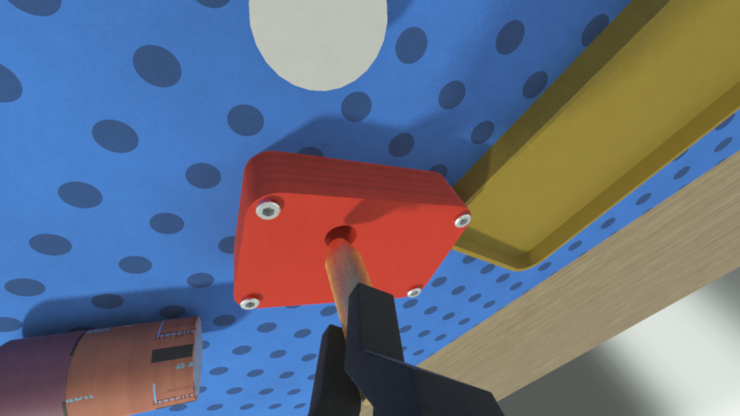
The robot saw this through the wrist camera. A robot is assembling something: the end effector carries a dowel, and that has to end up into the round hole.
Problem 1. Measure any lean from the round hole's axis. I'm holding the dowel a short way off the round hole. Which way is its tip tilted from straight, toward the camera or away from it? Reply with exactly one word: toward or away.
toward
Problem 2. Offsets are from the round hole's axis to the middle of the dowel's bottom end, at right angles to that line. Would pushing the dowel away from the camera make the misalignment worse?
No
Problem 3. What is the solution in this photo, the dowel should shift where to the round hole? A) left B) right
B
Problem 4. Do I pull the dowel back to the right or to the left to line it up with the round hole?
right
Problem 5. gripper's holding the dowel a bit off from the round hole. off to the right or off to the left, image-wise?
to the left
